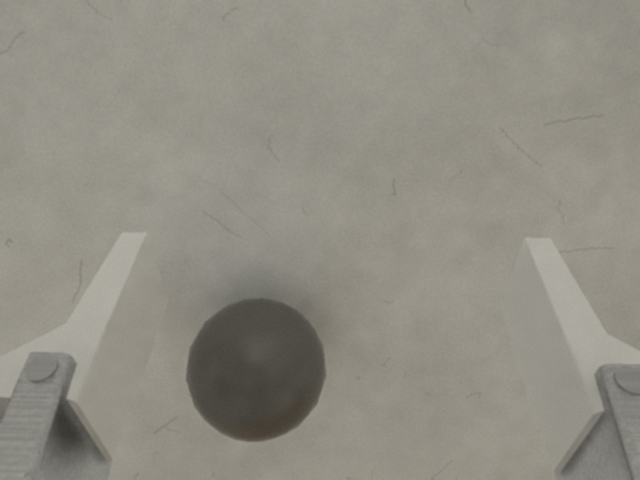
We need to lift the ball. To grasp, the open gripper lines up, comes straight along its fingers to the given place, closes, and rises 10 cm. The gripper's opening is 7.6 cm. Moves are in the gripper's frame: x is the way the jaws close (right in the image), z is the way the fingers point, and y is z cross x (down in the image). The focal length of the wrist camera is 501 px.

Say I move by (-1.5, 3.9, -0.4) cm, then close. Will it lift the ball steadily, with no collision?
Yes

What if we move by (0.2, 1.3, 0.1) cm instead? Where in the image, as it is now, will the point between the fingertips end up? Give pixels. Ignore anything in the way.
(341, 307)

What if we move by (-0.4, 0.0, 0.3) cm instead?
(315, 261)

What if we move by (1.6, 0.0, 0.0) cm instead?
(407, 272)

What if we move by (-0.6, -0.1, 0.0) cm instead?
(303, 269)

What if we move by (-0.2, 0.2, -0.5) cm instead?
(323, 294)

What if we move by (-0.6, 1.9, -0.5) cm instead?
(306, 344)

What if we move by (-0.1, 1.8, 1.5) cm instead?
(327, 278)
